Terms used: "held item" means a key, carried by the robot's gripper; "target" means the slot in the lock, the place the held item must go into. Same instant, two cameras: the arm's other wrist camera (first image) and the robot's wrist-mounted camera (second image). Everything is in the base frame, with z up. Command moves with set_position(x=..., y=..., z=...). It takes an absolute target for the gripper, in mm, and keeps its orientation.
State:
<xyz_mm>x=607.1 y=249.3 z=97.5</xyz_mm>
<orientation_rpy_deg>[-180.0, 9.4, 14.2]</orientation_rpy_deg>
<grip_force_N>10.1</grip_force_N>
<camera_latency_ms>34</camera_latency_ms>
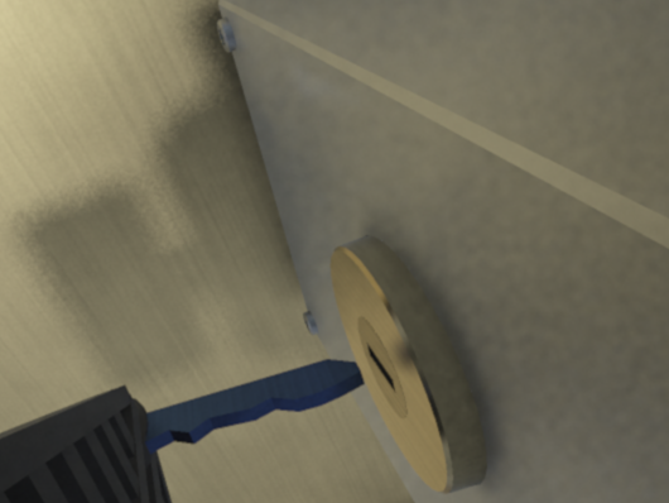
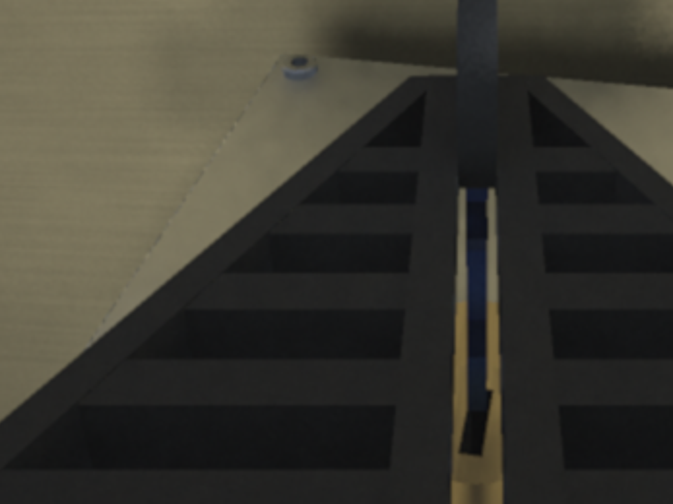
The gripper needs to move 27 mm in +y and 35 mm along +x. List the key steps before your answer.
Now at x=607.1 y=249.3 z=97.5
Move by x=35.0 y=27.0 z=0.0
x: 607.1 + 35.0 = 642.1
y: 249.3 + 27.0 = 276.3
z: 97.5 + 0.0 = 97.5
Answer: set_position(x=642.1, y=276.3, z=97.5)
